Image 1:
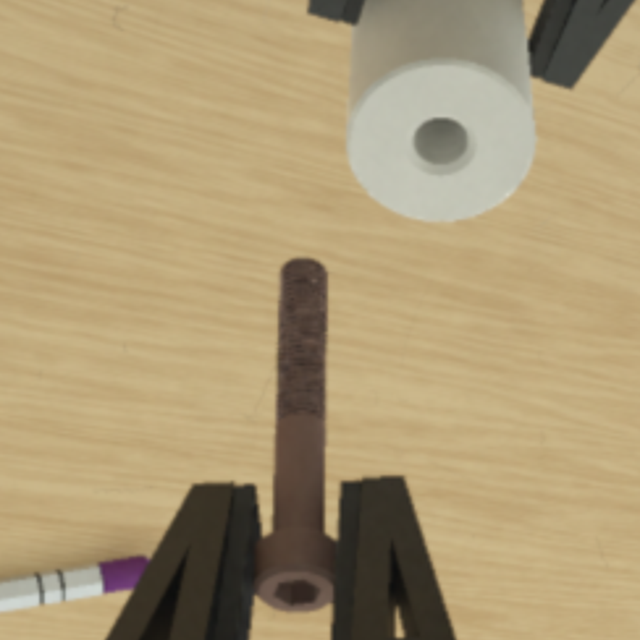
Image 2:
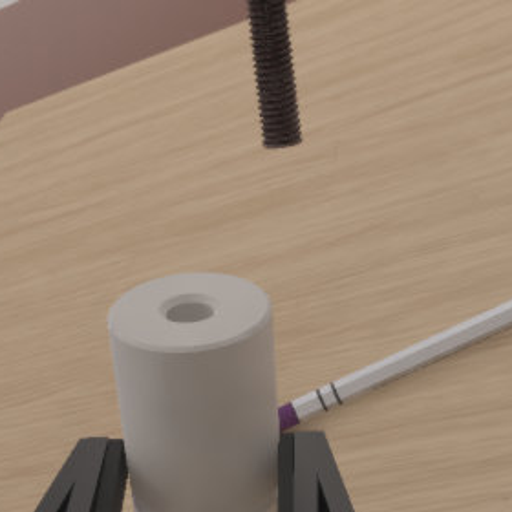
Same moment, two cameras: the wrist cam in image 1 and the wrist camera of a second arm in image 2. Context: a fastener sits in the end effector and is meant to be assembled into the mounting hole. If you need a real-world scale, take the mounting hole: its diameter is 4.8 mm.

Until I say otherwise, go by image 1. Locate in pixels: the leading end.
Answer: (303, 272)

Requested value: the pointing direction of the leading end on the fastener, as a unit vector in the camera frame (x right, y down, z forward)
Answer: [-0.01, -0.80, 0.60]

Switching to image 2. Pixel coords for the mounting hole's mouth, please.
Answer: (189, 307)

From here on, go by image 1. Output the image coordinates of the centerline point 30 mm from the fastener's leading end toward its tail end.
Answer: (297, 579)

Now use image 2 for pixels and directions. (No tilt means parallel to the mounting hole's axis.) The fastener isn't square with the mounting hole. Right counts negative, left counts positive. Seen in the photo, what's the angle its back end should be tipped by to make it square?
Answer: -4°

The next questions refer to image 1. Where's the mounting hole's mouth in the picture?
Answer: (440, 145)

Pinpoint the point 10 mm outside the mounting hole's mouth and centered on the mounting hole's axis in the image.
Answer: (442, 212)

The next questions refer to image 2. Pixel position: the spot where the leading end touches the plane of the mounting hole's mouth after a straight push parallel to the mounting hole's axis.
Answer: (288, 273)

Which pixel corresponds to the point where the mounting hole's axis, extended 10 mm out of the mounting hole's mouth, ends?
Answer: (180, 213)

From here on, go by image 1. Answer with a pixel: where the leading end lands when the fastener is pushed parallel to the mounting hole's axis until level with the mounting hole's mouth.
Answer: (311, 178)

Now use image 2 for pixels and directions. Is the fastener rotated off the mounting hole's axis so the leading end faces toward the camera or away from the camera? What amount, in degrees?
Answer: toward, 9°

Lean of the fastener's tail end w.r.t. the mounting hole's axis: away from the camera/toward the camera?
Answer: away

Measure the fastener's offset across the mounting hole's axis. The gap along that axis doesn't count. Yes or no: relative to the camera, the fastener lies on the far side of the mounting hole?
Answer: Yes

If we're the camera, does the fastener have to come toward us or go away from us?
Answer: toward us

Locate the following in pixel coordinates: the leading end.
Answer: (282, 144)

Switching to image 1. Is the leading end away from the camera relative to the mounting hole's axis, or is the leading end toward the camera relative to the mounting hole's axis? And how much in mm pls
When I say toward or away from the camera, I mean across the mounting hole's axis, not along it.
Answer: away, 3.8 mm

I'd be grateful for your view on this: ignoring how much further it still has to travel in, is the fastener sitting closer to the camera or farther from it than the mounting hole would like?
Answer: farther

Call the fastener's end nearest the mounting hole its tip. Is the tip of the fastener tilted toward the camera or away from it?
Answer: toward

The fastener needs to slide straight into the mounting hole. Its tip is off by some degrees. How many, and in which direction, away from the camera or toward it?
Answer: 10 degrees, toward the camera.
